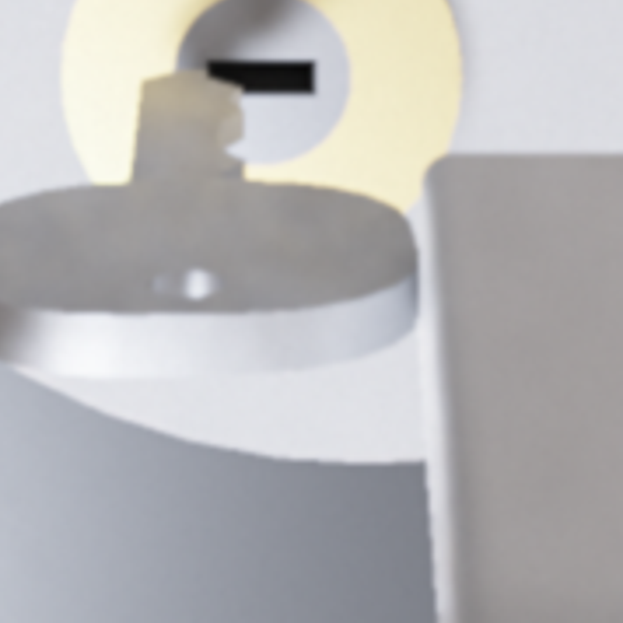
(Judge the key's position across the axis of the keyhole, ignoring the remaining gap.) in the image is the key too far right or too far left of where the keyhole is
too far left

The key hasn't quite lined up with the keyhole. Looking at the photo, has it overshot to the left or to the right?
It has overshot to the left.

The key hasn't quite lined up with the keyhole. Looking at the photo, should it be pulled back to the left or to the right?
It should be pulled back to the right.

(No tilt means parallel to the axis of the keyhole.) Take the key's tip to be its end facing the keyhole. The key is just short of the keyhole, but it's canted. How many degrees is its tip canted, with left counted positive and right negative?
+3.1°

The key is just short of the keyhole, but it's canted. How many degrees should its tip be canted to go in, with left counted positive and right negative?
-3.1°
